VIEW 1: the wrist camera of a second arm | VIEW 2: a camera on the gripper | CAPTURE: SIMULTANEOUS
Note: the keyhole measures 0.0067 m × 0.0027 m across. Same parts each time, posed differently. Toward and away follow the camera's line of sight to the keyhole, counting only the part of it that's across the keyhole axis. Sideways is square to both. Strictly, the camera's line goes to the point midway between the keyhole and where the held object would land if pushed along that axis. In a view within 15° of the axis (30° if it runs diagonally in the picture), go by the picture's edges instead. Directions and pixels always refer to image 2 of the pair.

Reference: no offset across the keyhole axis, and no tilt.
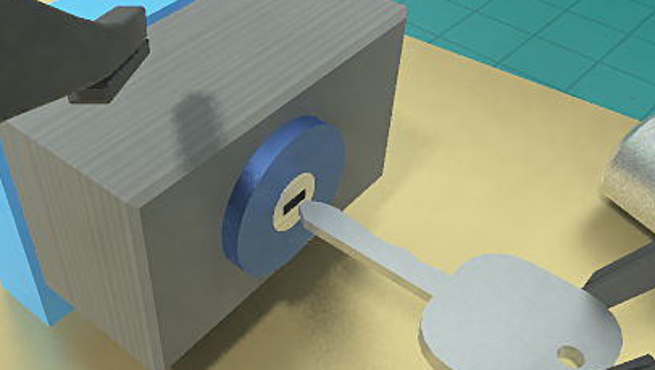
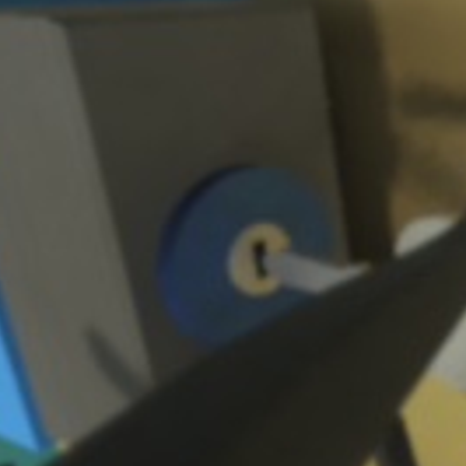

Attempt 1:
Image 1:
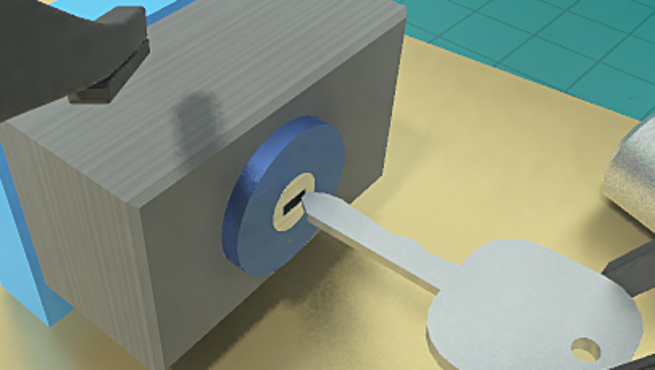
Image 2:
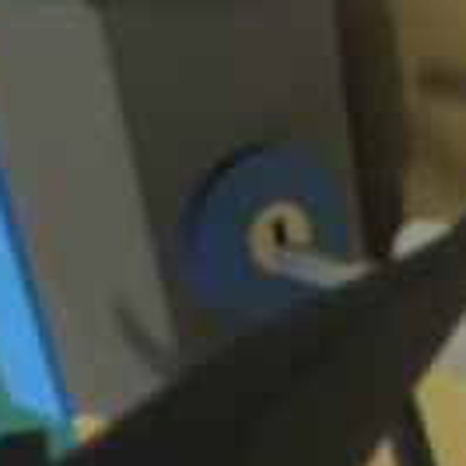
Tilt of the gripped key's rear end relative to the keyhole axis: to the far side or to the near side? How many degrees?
1° to the near side
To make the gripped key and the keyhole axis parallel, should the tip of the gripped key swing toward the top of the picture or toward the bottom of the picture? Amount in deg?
1° down
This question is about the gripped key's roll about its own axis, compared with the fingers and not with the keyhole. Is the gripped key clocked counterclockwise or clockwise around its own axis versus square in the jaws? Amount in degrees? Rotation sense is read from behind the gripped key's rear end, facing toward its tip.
7° counterclockwise
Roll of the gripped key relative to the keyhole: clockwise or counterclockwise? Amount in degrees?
7° counterclockwise
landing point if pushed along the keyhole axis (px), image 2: (263, 251)
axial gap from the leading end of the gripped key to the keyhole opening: 3 mm

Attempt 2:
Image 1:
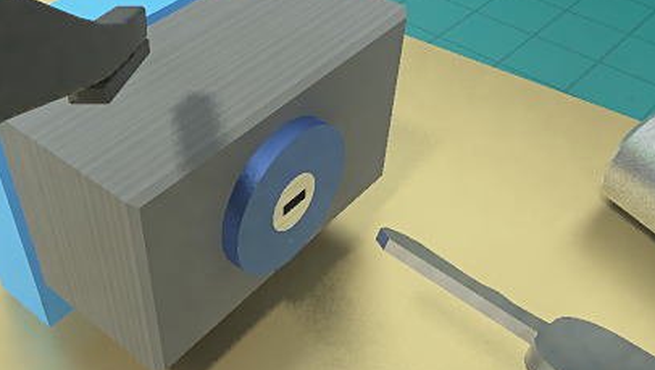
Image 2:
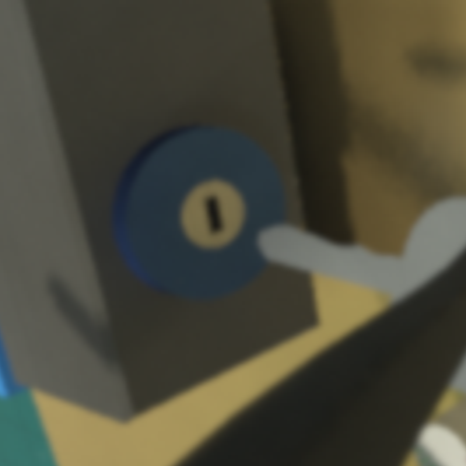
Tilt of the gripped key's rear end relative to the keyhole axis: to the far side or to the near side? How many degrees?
1° to the far side
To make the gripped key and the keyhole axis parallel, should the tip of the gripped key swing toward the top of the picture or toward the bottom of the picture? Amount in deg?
3° down
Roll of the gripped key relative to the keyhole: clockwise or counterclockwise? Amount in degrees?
29° clockwise
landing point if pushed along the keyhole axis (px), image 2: (189, 223)
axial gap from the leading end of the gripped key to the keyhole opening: 19 mm

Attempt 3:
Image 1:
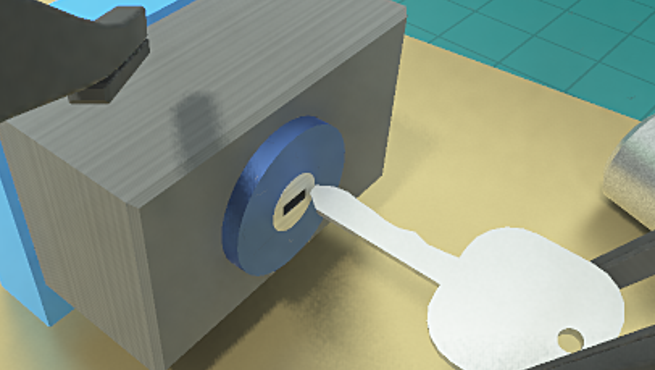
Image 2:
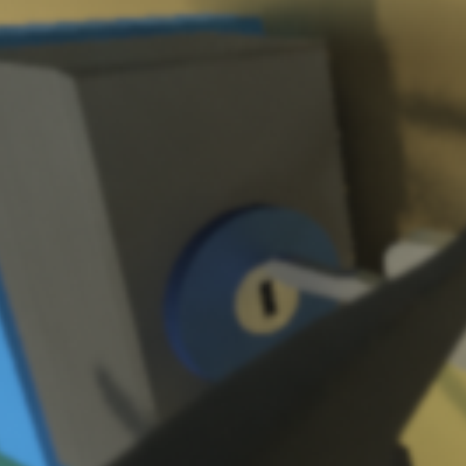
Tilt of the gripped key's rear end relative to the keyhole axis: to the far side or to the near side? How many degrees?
2° to the far side
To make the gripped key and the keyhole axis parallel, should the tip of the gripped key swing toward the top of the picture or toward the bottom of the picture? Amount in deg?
2° up
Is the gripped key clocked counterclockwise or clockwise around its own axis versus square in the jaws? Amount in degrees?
22° counterclockwise
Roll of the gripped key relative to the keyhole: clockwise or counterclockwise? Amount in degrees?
22° counterclockwise
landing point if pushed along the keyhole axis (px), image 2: (268, 265)
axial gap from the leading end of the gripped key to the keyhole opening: 0 mm

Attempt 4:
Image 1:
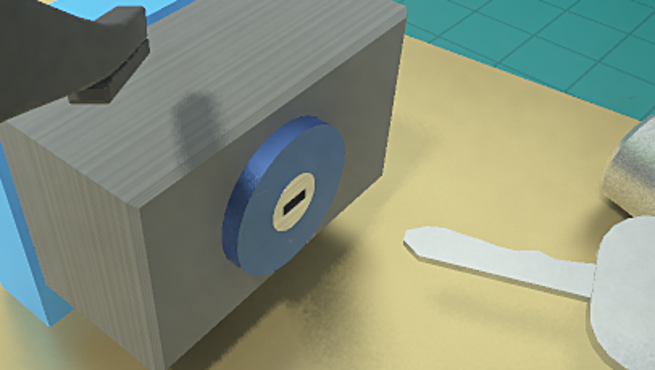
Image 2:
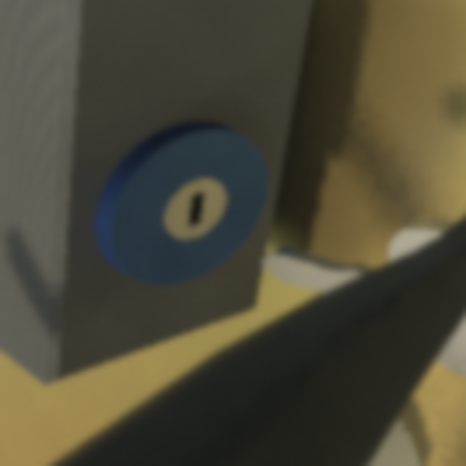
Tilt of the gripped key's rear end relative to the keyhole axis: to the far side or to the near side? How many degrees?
15° to the near side
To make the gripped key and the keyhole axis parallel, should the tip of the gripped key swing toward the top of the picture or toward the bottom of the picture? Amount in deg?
14° up
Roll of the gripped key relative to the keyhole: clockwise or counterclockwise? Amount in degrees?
18° counterclockwise
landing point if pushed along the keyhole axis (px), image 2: (177, 202)
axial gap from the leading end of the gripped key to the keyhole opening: 22 mm

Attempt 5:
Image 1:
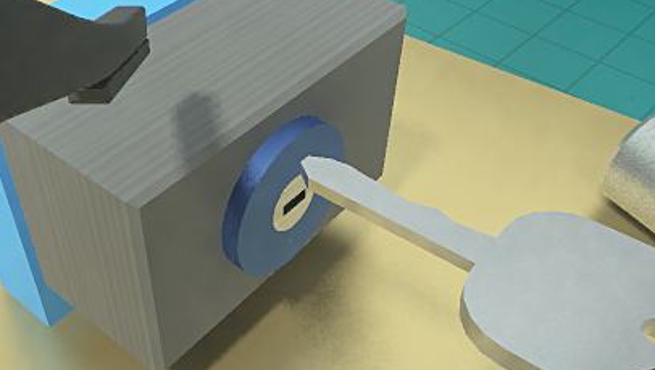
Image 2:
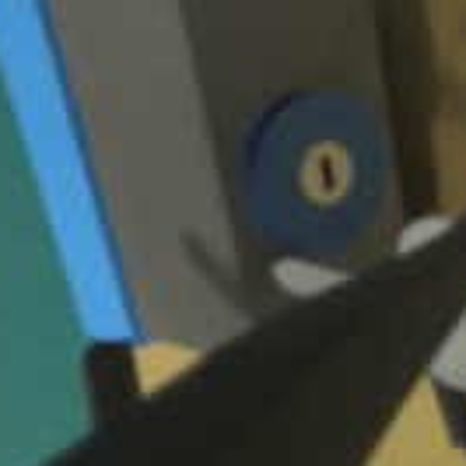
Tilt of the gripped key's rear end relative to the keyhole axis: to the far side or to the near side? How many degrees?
2° to the near side
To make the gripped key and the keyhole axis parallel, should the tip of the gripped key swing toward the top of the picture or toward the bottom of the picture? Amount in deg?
1° up
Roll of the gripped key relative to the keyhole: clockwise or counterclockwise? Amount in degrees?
1° clockwise
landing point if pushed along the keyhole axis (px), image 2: (241, 262)
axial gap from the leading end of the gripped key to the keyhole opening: 10 mm
